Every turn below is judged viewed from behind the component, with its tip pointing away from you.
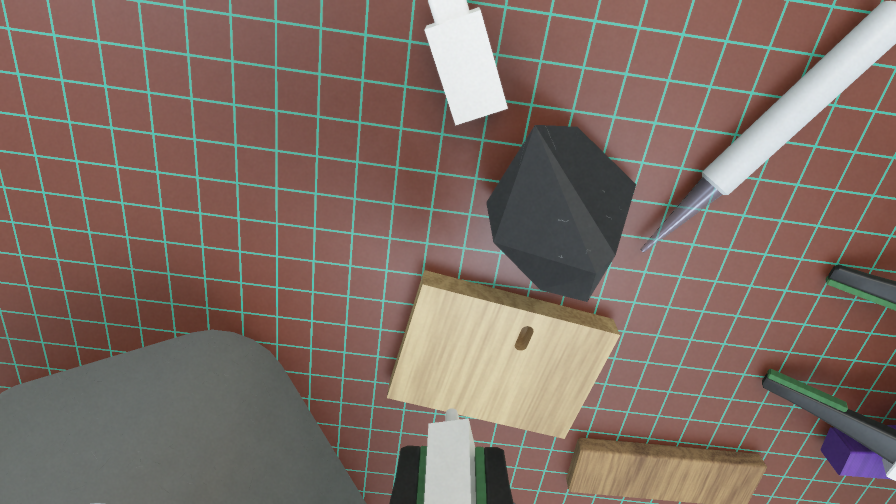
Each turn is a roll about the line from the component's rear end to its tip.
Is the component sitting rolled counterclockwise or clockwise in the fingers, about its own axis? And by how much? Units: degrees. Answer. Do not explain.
11 deg counterclockwise
